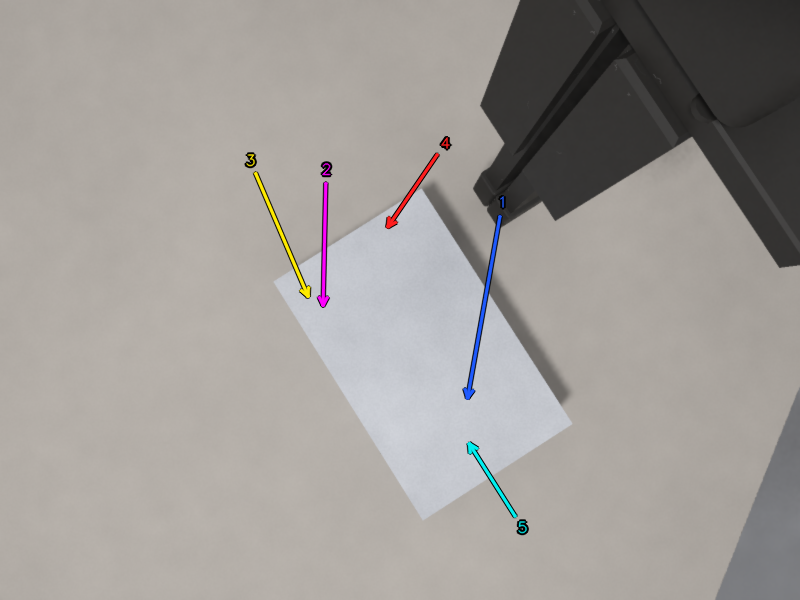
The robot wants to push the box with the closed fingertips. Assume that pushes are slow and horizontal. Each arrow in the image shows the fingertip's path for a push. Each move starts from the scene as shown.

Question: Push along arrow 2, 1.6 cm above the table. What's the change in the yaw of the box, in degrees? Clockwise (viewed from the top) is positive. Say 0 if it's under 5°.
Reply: -15

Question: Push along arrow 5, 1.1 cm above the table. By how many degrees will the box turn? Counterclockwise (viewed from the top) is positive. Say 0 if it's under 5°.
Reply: 0

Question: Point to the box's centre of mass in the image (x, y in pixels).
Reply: (420, 350)
